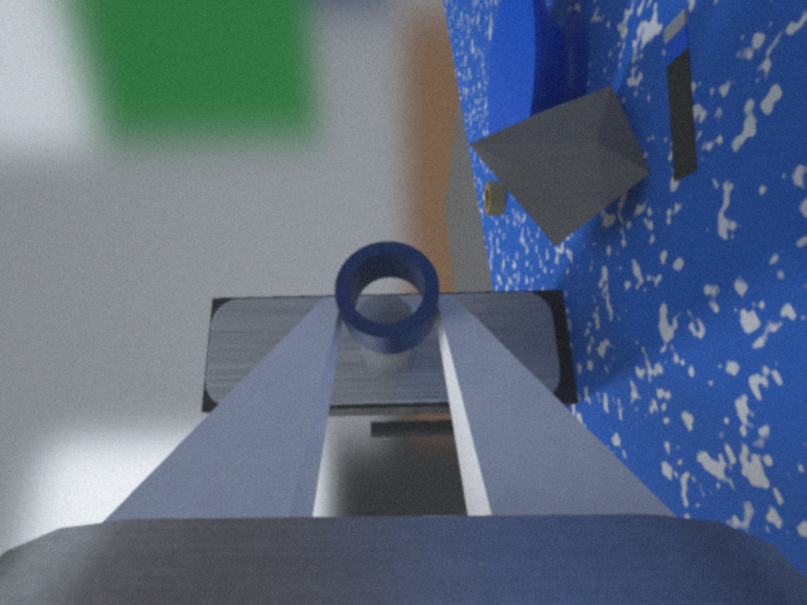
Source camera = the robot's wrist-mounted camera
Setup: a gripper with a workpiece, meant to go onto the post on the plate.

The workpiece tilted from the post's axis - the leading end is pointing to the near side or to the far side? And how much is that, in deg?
near side, 4 degrees

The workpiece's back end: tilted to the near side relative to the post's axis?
no

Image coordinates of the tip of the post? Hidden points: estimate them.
(384, 321)

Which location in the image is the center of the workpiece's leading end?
(389, 308)

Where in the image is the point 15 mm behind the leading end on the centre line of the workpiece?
(386, 288)

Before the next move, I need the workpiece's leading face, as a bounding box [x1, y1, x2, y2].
[342, 266, 436, 354]

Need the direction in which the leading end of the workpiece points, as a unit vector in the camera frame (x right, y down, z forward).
[0.04, 0.38, 0.92]

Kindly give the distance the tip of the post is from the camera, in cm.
15.8 cm

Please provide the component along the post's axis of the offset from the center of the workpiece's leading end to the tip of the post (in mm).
13 mm

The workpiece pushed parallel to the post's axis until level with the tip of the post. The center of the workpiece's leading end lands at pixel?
(390, 320)
